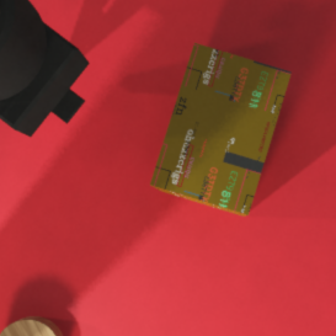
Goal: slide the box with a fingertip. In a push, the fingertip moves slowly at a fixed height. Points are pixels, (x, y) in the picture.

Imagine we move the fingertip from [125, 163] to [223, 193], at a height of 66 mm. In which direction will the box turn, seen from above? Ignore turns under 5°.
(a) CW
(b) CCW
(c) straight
b
